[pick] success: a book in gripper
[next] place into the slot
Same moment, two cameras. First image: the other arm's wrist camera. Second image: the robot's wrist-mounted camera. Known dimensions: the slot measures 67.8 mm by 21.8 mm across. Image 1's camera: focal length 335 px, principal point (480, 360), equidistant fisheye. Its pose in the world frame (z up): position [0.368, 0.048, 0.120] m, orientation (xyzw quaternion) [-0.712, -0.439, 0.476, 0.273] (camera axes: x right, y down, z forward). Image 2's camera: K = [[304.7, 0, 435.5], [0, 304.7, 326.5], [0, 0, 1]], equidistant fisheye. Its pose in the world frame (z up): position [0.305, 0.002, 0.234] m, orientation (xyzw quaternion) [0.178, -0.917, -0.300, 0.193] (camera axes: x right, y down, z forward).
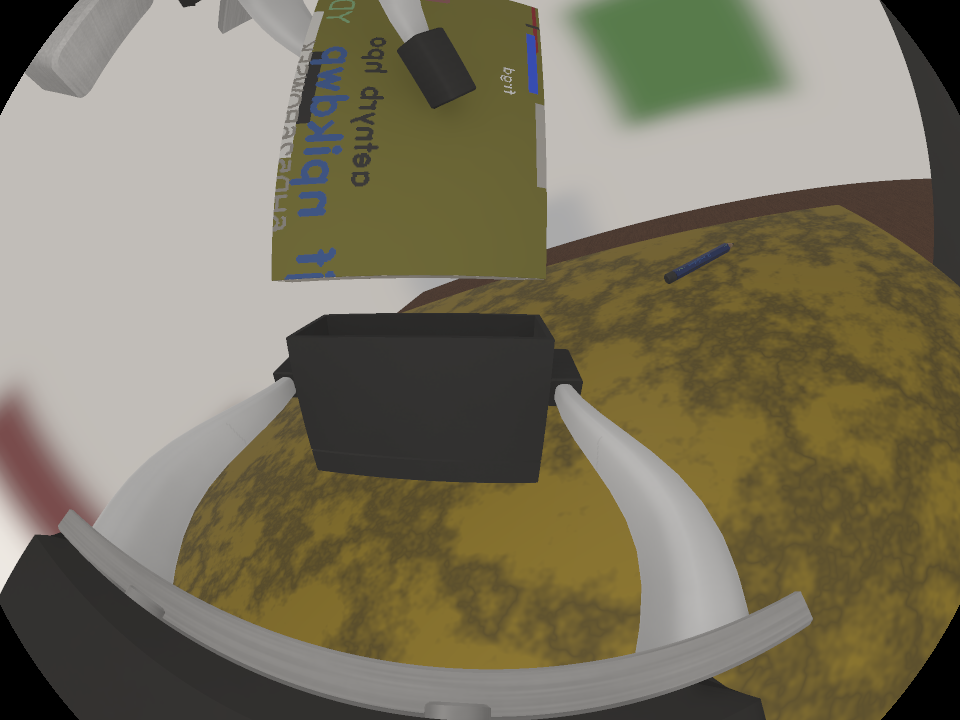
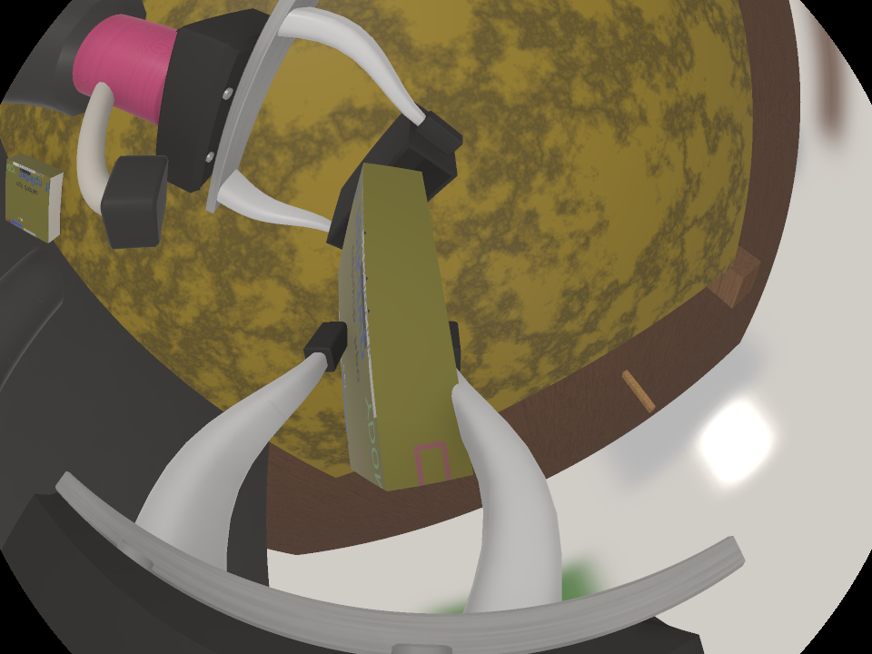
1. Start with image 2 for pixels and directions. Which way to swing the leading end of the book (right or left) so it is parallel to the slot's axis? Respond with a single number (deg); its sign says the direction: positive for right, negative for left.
8

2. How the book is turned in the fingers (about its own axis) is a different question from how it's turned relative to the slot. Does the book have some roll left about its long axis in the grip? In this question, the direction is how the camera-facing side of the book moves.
no
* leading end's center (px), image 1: (410, 276)
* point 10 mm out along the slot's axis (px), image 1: (417, 288)
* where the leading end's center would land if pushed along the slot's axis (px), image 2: (375, 205)
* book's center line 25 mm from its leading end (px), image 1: (413, 183)

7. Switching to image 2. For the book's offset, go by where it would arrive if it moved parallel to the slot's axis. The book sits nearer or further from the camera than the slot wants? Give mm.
Nearer, 2.6 mm.

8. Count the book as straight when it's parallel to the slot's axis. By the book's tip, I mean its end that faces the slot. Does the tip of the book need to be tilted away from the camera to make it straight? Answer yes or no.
yes

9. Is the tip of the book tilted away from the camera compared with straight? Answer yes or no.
no

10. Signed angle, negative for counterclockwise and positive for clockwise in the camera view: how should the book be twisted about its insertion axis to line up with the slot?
19°

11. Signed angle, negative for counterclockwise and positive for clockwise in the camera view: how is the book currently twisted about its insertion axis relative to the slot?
-19°
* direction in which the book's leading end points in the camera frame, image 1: [-0.02, 0.98, 0.21]
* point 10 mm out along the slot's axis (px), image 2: (380, 226)
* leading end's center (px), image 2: (371, 227)
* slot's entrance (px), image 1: (418, 323)
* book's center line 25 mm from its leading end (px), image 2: (374, 278)
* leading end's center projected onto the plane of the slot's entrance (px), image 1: (412, 328)
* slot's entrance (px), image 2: (382, 211)
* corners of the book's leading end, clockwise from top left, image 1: (271, 280), (545, 279), (513, 280), (292, 282)

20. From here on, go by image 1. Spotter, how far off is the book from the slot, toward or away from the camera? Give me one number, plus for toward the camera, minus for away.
+4.3 mm

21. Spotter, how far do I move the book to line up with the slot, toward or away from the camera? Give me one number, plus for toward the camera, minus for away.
-4.3 mm

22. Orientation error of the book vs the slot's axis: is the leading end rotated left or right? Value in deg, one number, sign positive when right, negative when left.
-2
